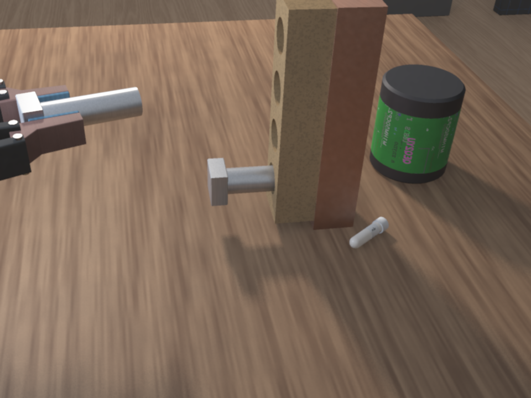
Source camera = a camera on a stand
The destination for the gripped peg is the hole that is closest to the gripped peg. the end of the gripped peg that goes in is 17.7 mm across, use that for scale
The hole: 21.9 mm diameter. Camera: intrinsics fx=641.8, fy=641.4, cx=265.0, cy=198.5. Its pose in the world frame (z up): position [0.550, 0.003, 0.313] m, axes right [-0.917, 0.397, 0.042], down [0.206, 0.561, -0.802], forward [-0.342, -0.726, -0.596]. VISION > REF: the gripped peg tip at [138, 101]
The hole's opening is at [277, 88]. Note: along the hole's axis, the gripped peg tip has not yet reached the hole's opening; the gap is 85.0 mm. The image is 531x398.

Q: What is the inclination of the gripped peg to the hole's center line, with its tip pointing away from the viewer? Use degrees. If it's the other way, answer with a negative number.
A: 15
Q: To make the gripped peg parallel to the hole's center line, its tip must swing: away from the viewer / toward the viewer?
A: Toward
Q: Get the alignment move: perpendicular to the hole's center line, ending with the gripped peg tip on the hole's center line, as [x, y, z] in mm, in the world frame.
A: [1.1, 4.7, 7.4]
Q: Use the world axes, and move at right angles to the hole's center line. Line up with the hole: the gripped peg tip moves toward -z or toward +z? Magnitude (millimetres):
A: +z, 7.4 mm
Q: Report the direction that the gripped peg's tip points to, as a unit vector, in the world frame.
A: [-1.00, -0.05, -0.01]
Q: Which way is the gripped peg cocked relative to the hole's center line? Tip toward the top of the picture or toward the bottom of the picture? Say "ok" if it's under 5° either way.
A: Up
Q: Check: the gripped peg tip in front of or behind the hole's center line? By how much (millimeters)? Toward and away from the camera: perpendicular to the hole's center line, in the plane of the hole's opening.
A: Unclear from this view: somewhere between 0.0 mm and 14.0 mm behind. A closer look or another angle would help.
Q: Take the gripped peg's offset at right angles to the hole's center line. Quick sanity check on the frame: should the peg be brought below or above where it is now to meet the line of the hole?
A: Above
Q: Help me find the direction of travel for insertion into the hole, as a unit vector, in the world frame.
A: [-0.97, 0.23, 0.00]
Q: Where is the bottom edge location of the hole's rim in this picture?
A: [277, 106]
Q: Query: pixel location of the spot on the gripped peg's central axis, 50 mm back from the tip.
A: [54, 115]
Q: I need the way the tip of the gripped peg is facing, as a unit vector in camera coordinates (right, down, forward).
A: [0.90, -0.23, 0.38]
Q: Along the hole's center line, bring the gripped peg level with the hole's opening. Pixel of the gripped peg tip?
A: [275, 95]
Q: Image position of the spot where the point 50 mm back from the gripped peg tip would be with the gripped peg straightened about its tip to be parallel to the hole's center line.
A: [53, 105]
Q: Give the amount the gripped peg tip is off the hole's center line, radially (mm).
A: 8.9 mm
